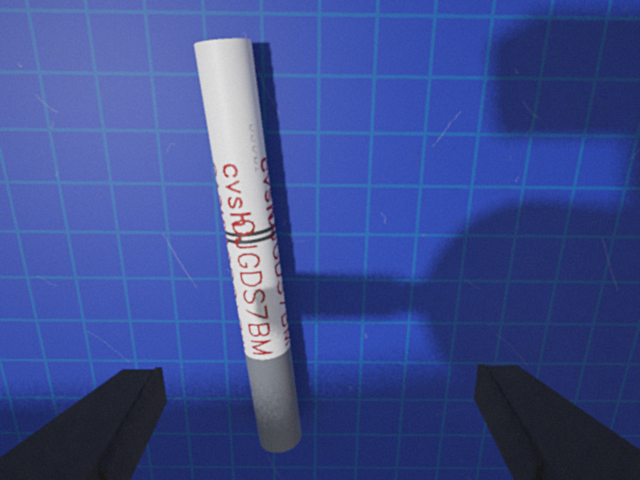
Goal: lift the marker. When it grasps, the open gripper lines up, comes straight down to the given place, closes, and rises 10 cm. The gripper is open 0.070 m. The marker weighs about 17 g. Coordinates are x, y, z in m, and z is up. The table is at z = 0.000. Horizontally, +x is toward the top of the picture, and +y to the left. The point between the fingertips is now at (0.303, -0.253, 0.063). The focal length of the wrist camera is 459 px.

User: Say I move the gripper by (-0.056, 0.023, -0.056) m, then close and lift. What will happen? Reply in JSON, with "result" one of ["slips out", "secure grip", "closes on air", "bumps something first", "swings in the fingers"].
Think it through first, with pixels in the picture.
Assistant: Open fingertips: (167, 416) and (350, 415)
Their height above the table: 0.007 m
Way in: clear.
The fingers overlap it by 0.010 m from their tips.
Width at the pads: 0.016 m
Once gripped, the pads press on it head-on.
Weight: about 17 g
Center of mass: (256, 269), 0.061 m horizontally from the middle of where it's gripped
The pads can hold that.
Answer: {"result": "secure grip"}
